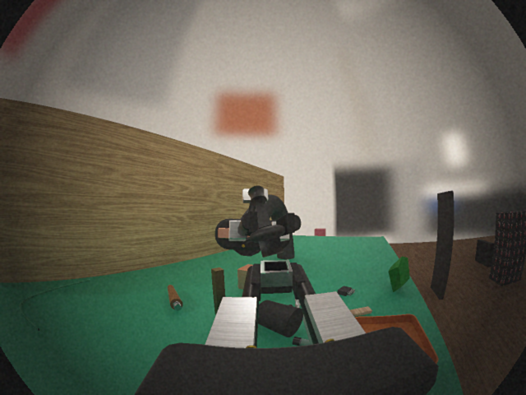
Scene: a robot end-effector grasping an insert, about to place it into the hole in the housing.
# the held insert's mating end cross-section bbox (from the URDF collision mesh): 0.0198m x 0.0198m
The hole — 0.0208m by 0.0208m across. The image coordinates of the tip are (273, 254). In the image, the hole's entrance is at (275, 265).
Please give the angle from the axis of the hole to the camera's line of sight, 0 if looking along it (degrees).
66 degrees

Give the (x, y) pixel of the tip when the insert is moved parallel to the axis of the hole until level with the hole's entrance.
(273, 267)

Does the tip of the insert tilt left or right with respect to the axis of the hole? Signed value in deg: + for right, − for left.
15

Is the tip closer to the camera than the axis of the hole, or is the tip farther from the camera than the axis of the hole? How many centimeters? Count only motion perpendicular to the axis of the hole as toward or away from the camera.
Hard to tell from this view: somewhere between 1.20 cm closer and 0.10 cm closer. I'd look again from closer, or from another side.

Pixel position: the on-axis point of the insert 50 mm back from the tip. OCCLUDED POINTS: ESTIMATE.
(259, 205)

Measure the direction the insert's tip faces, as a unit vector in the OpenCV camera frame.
[0.26, 0.93, -0.28]

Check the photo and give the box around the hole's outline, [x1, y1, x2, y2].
[265, 261, 287, 270]

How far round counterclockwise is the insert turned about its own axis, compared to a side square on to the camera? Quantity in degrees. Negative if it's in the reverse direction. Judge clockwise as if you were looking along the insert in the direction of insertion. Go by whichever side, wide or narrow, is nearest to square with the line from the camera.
0

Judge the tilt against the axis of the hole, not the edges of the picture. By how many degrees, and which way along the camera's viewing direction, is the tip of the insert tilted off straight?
19° toward the camera

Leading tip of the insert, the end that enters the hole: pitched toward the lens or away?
Toward the lens
